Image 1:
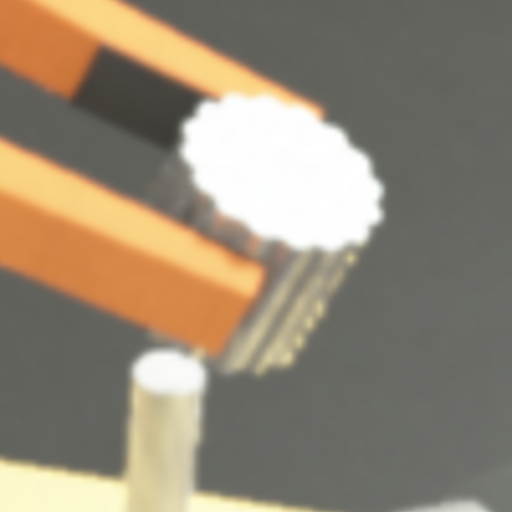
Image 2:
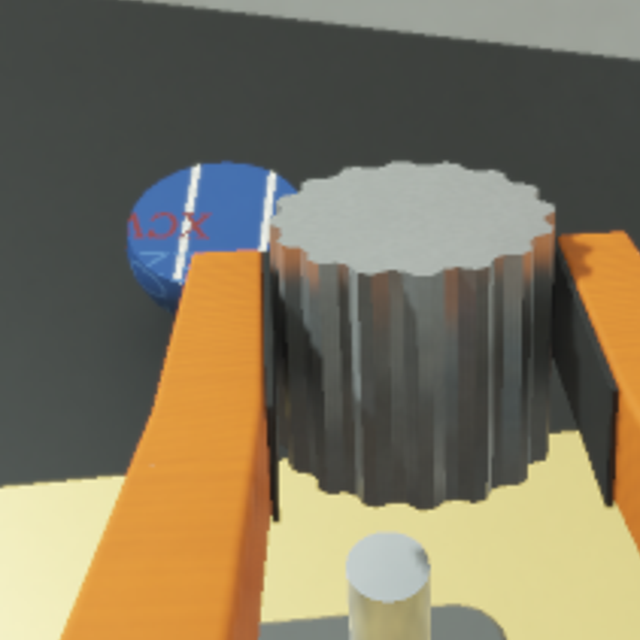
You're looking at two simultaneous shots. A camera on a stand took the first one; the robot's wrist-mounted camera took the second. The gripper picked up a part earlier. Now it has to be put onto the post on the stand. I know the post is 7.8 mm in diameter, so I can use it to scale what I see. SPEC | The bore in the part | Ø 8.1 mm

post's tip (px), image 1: (169, 373)
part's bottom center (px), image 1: (207, 299)
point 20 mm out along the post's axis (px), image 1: (182, 235)
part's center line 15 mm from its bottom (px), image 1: (260, 209)
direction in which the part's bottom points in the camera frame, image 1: [-0.27, 0.66, 0.70]
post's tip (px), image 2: (387, 566)
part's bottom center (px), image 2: (414, 435)
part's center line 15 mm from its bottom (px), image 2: (411, 281)
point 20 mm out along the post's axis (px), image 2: (383, 427)
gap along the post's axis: 13.7 mm
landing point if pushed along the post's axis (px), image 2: (414, 528)
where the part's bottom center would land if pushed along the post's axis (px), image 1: (197, 393)
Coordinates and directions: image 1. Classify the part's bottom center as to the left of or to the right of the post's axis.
right
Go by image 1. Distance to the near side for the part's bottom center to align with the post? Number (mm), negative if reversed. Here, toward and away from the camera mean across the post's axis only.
-3.5
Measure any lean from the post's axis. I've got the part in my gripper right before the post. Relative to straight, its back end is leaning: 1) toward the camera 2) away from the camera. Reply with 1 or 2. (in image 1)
1
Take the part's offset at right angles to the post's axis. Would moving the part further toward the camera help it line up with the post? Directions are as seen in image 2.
Yes
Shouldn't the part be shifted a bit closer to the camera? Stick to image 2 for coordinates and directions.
Yes
